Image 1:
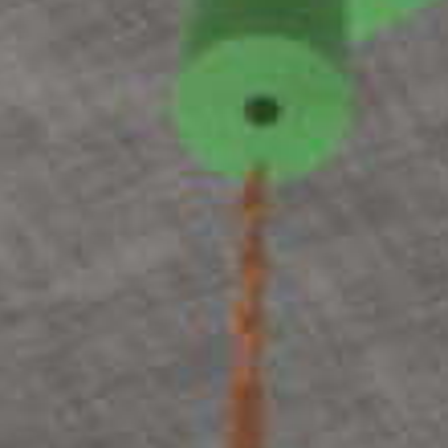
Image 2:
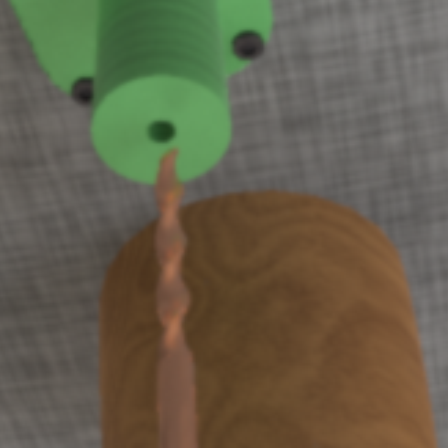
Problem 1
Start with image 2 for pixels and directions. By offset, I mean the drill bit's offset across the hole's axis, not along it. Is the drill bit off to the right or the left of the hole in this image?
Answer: The right
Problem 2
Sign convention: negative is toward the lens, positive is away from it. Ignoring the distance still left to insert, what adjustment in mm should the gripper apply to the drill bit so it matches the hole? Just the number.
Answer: 2.1
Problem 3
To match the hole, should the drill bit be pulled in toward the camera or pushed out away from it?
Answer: Pushed out
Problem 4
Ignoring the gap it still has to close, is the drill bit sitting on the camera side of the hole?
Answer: Yes
